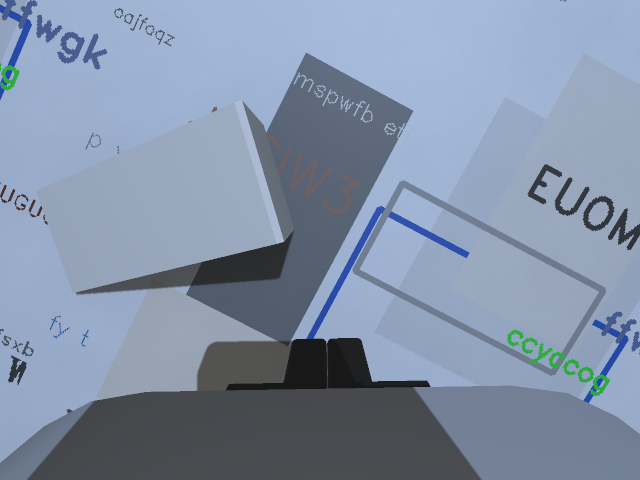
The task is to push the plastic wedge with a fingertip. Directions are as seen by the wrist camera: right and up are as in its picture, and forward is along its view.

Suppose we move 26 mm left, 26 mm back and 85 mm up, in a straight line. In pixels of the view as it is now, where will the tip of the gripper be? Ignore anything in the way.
(226, 55)

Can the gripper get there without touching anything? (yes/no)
no
